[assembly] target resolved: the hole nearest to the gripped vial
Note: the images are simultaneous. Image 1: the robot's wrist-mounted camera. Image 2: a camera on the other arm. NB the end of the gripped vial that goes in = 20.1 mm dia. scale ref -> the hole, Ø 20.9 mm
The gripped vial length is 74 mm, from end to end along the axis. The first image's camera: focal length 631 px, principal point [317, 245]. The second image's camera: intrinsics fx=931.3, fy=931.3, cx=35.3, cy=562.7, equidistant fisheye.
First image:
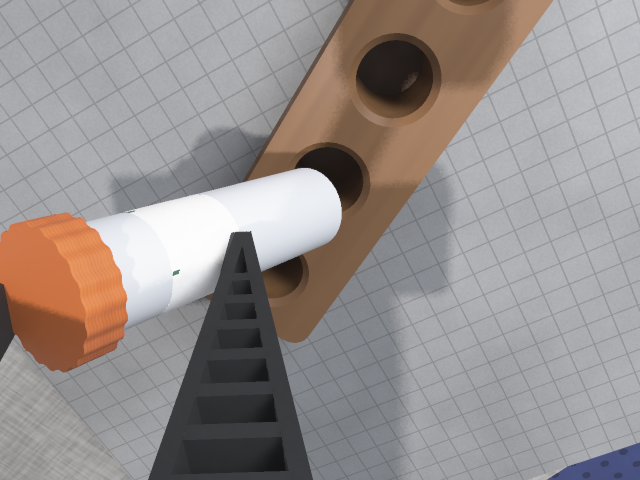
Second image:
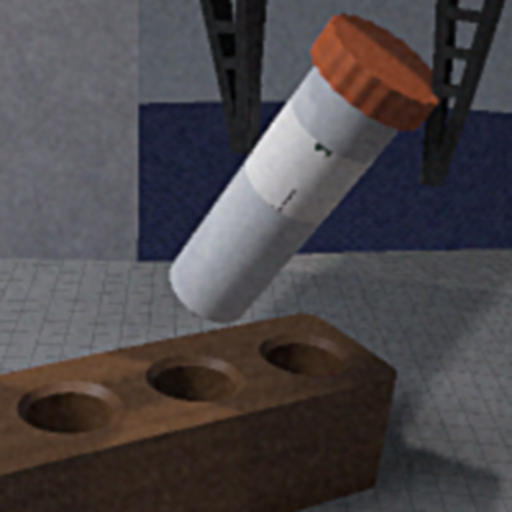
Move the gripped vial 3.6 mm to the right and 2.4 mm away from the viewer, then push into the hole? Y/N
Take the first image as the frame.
No. Tilt the gripped vial's rear end 33° to the right and 3° away from the viewer, pivoting on its leading end. Then make that move, and push it straight in.
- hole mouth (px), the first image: [327, 184]
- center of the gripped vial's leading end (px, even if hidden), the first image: [310, 207]
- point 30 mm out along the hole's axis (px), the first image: [322, 225]
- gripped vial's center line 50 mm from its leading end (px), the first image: [155, 259]
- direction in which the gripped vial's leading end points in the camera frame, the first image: [0.58, -0.25, 0.78]
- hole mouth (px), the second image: [194, 377]
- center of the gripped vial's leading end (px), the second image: [206, 291]
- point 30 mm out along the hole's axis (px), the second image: [200, 266]
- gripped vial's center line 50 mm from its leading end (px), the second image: [322, 142]
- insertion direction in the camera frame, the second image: [0.04, 0.77, 0.64]
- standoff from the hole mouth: 25.3 mm
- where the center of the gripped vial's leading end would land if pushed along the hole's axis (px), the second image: [201, 385]
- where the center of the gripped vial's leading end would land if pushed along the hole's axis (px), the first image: [315, 174]
